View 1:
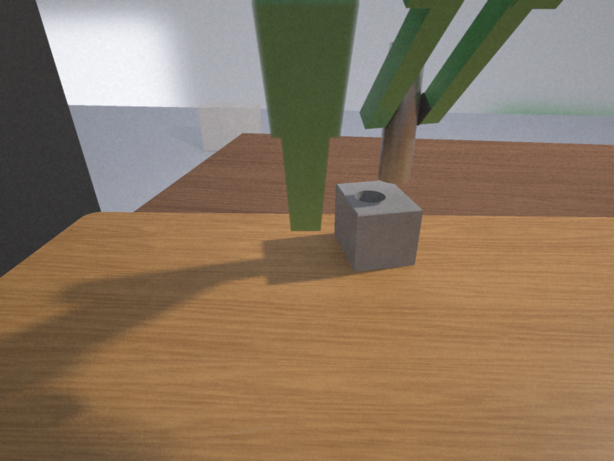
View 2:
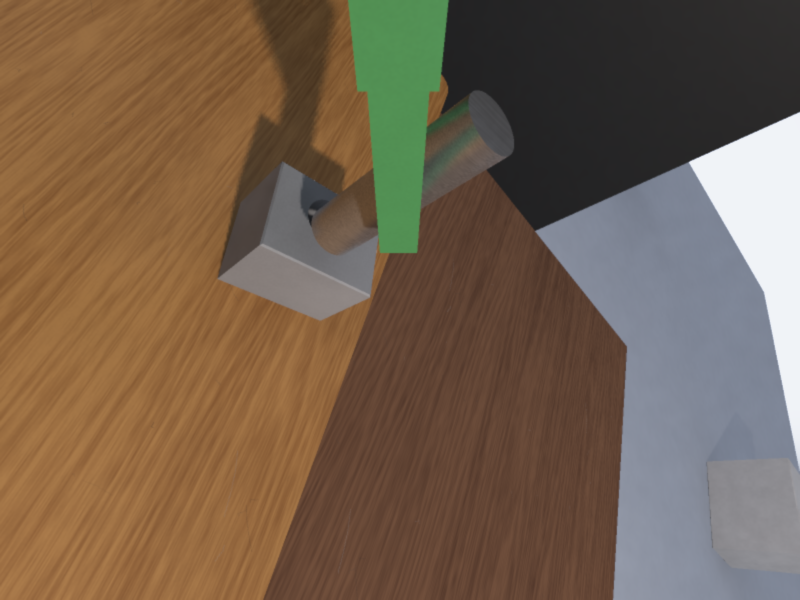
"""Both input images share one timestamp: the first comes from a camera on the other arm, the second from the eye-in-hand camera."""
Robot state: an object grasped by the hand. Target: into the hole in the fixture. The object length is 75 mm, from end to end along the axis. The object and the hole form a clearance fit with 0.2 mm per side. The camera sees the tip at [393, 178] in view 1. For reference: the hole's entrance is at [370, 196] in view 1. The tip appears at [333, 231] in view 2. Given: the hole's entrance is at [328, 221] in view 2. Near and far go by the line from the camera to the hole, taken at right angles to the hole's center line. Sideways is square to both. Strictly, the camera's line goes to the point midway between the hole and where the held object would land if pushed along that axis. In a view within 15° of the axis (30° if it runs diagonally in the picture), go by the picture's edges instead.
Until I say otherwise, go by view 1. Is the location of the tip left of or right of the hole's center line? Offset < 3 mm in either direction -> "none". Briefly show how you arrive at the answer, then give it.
Tip at [393, 178], hole at [370, 196]
Gap along the axis ≈ 12.8 mm
Pushed straight in, it lands at [391, 197]
Its miss has a component of 21.6 px right
Scale that way ≈ 1.59 px/mm
Offset = 21.6 / 1.59 = 13.6 mm
Answer: Right
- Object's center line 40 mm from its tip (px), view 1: [400, 111]
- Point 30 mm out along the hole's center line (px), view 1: [373, 150]
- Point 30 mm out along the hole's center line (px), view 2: [373, 189]
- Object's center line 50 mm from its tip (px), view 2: [426, 168]
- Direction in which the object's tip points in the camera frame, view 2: [-0.66, 0.29, 0.69]
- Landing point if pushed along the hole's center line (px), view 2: [315, 243]
